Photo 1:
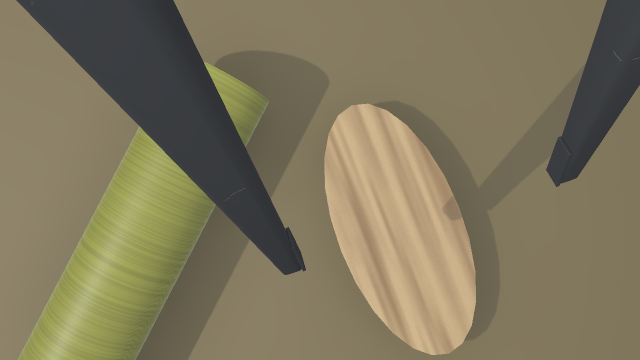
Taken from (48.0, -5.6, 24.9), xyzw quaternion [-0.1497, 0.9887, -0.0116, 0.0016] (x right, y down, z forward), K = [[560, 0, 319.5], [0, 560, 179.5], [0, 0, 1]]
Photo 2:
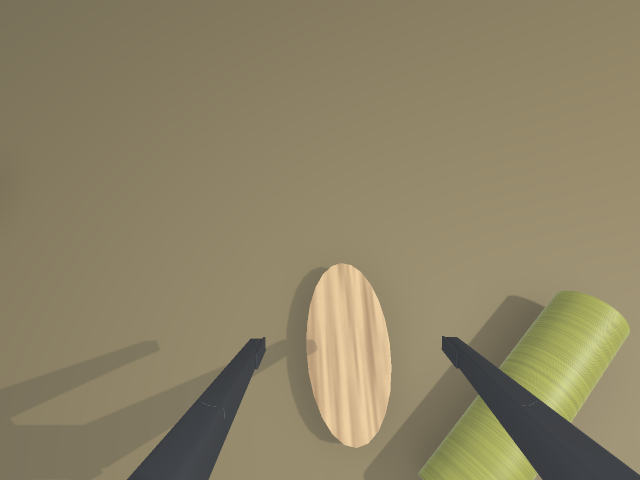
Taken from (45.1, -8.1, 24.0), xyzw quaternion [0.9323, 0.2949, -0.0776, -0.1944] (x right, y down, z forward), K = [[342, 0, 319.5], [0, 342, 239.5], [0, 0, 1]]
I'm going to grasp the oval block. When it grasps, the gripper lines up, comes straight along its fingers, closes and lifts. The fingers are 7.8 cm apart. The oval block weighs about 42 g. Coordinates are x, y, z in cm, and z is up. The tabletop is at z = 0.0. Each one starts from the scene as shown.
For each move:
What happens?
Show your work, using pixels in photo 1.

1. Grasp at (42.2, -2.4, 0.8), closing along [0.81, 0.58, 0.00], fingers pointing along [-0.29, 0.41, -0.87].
Open fingertips: (339, 334) and (512, 277)
Their height above the table: 0.8 cm
Way in: clear.
The fingers overlap it by 1.0 cm from their tips.
Width at the pads: 4.4 cm
Once gripped, the pads press on it about 20° from head-on.
Weight: about 42 g
Center of mass: (397, 227)
The pads can hold that.
Answer: It's held firmly, and lifts cleanly.

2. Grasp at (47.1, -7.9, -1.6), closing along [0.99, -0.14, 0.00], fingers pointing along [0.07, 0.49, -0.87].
Open fingertips: (277, 118) and (425, 188)
Their height above the table: -1.6 cm
Way in: a finger hits the table at (285, 87).
Answer: A finger hits the table on the way in.

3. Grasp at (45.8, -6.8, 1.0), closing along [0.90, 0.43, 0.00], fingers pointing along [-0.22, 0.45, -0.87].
Open fingertips: (286, 195) and (466, 169)
Their height above the table: 1.0 cm
Way in: clear.
The fingers overlap it by 0.9 cm from their tips.
Width at the pads: 5.0 cm
Once gripped, the pads press on it about 10° from head-on.
Weight: about 42 g
Center of mass: (397, 227)
The pads can hold that.
Answer: It's held firmly, and lifts cleanly.
